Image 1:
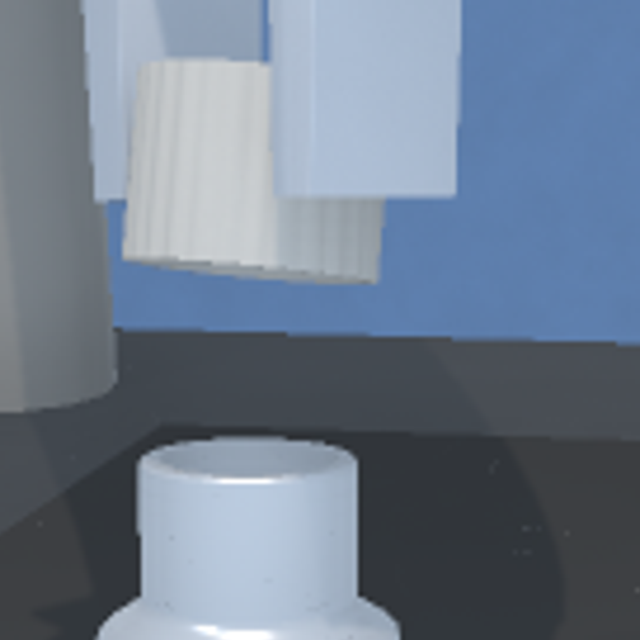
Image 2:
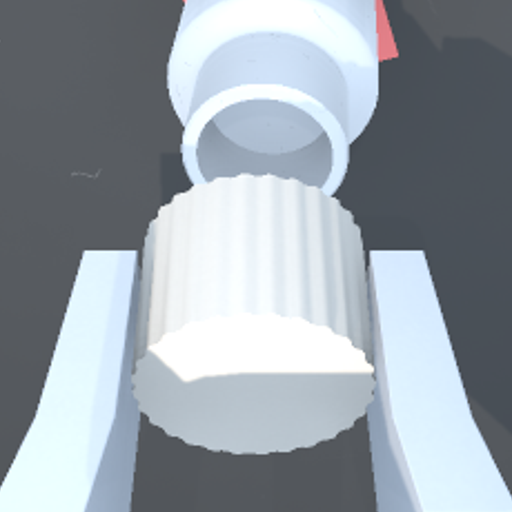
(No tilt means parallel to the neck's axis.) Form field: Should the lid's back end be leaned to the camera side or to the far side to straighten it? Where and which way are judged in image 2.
The back end should be leaned 9° to the camera side.
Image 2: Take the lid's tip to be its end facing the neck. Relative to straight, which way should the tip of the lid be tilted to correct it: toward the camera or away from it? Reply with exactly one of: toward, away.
away
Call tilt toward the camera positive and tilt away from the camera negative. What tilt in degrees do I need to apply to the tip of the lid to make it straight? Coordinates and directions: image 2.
-9°
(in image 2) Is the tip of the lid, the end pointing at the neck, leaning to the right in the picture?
No
